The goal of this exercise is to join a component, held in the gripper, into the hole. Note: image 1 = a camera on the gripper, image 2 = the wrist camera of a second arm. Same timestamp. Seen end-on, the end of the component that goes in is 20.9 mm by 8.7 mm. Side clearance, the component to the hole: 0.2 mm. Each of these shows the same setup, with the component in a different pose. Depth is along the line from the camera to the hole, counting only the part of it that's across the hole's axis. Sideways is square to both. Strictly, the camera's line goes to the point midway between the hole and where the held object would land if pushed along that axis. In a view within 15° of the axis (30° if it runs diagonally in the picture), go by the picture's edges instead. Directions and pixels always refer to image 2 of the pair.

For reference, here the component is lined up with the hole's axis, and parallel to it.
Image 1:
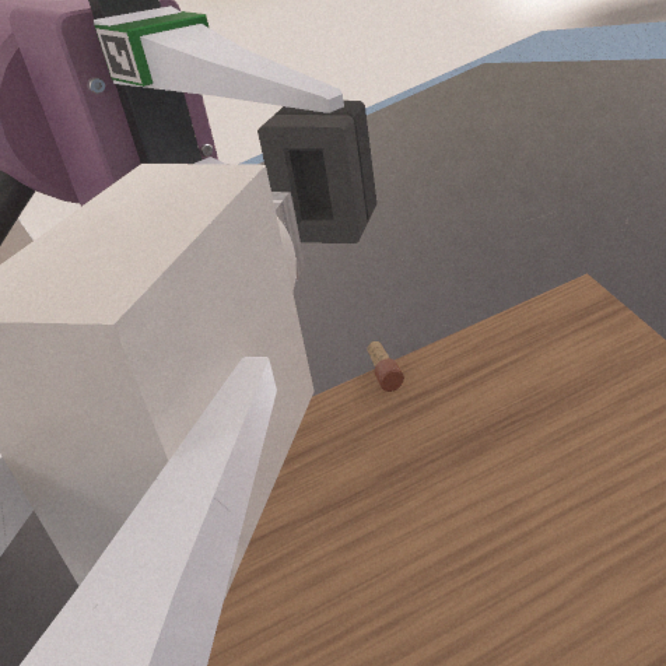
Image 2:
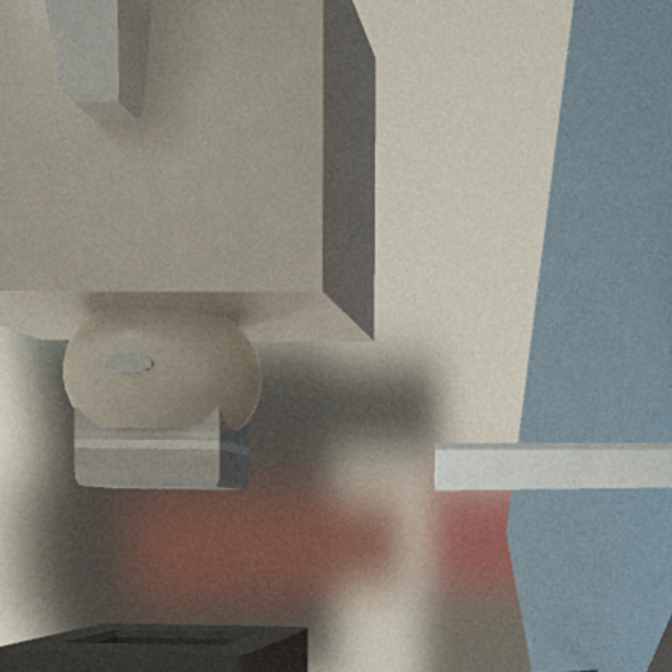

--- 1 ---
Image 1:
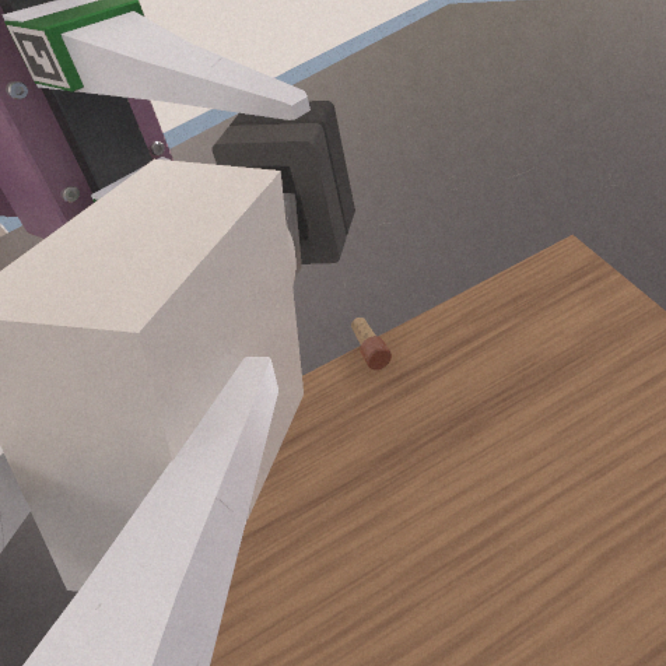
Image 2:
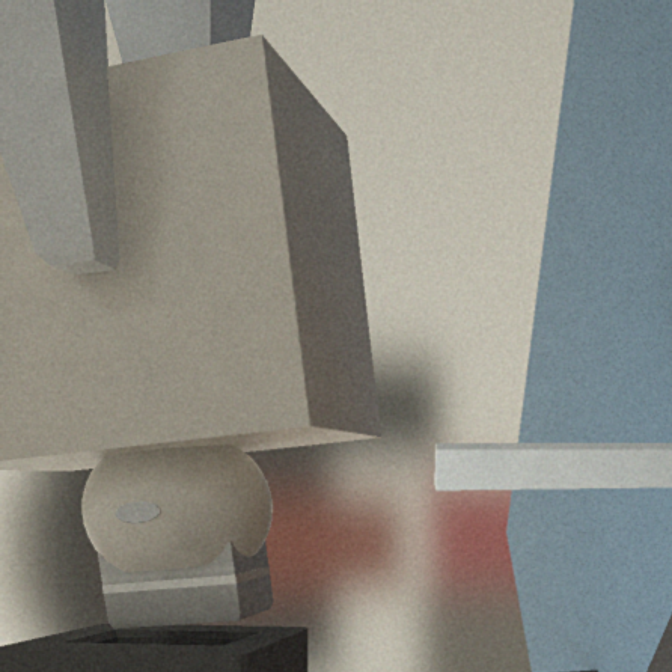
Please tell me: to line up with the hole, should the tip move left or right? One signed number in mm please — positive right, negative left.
-4
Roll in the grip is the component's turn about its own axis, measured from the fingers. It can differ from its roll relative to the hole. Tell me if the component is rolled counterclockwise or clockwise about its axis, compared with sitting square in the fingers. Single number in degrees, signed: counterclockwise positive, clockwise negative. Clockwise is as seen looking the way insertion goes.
-5
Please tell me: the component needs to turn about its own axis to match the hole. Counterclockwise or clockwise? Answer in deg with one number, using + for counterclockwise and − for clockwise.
6
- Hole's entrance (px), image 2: [165, 637]
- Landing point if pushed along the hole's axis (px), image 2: [194, 637]
